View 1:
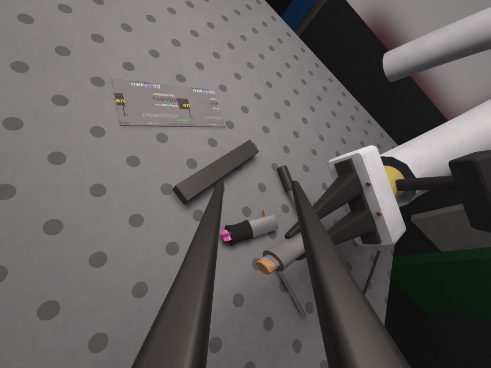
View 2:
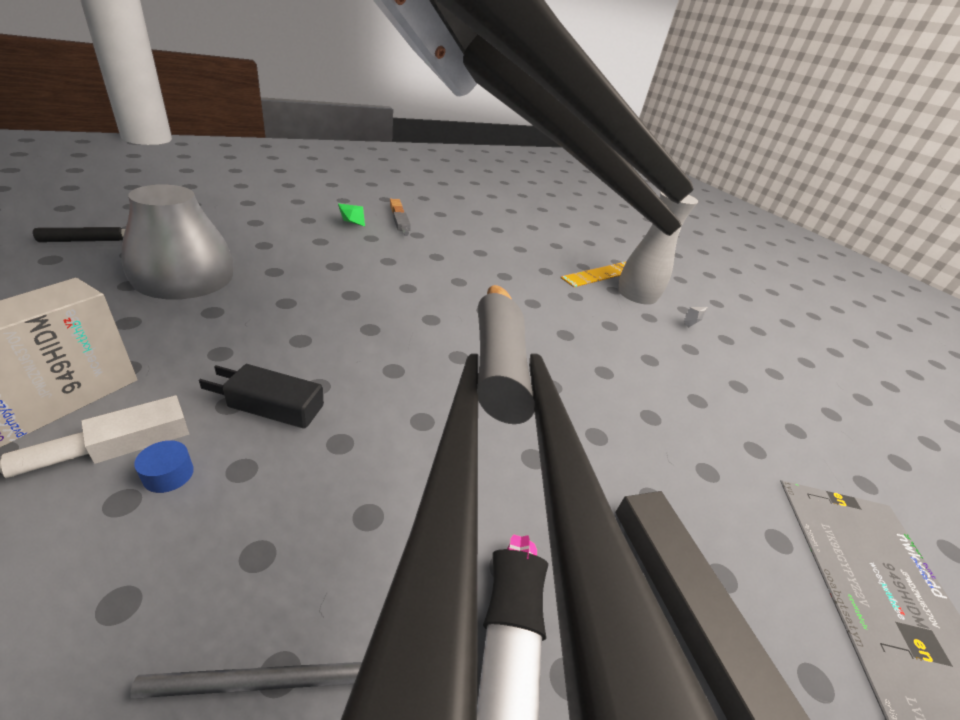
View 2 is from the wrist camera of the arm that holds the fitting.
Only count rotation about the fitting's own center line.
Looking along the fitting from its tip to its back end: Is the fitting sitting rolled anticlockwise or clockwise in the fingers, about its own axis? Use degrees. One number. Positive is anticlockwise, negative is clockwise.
-31
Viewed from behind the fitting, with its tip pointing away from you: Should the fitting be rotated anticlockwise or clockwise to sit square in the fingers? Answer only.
clockwise
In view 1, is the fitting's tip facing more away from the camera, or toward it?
toward
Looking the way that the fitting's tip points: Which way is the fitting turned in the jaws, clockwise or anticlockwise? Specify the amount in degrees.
anticlockwise, 31°
